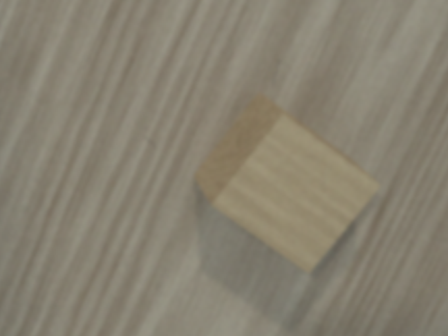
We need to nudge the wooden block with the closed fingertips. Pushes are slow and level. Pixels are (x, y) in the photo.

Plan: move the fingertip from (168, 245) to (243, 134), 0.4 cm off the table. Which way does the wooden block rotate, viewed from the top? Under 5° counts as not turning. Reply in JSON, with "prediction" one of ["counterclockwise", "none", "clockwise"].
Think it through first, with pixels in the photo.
In the photo, it goes mostly up.
The center of mass is at (283, 180). Projected to the push's height, it's at (275, 170).
The push's line passes left of the center of mass.
Pushing up, left of the center of mass, turns it clockwise.
Answer: {"prediction": "clockwise"}
